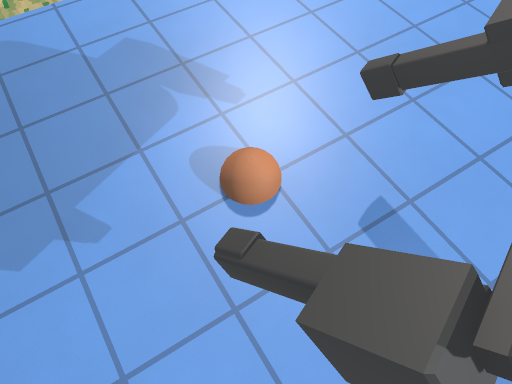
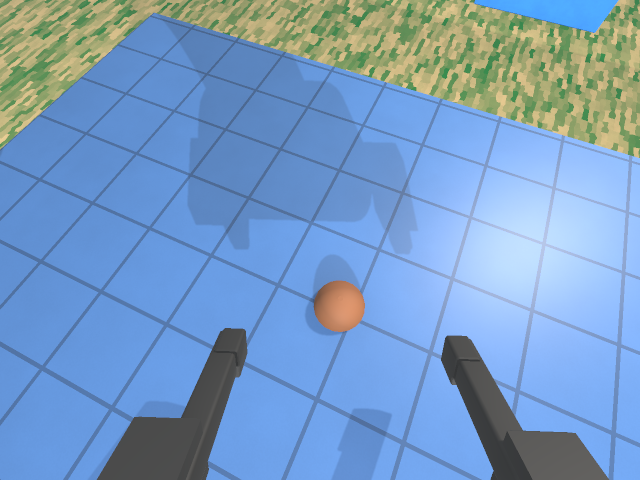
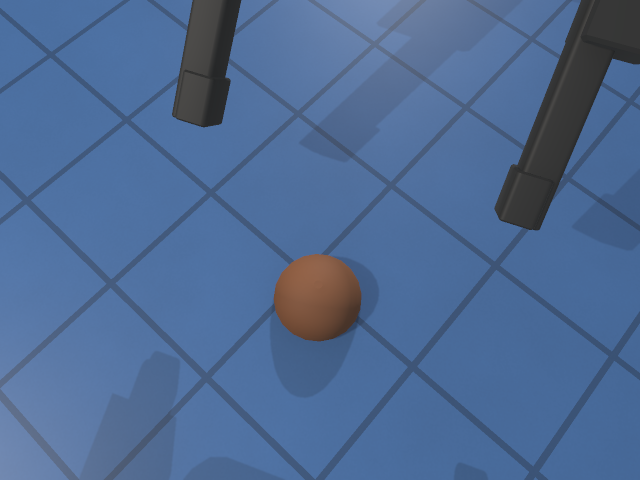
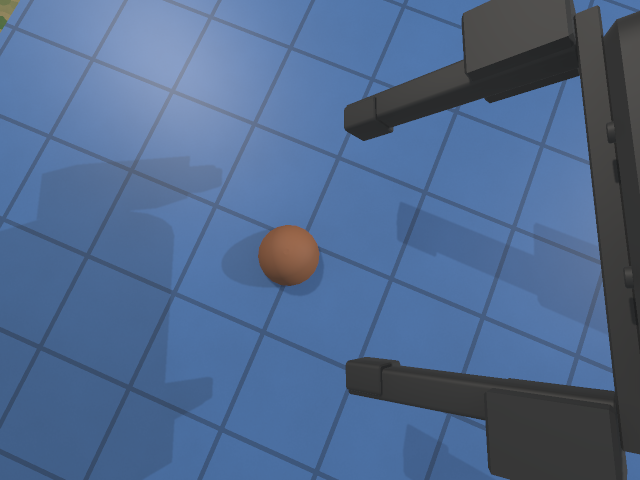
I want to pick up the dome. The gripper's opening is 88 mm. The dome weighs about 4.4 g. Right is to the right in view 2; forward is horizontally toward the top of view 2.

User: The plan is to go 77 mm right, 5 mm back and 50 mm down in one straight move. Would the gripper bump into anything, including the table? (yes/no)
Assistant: yes
